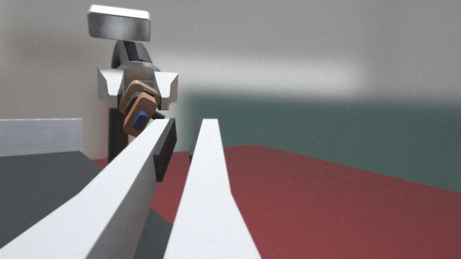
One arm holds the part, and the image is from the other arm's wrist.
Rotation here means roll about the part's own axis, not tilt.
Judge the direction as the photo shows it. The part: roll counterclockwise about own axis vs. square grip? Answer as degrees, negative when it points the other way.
-28
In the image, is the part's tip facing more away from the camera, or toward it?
Toward
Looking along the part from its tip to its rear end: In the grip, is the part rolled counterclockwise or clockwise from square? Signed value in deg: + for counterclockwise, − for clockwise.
-28
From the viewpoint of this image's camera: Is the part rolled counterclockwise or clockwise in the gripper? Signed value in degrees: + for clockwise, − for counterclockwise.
+28
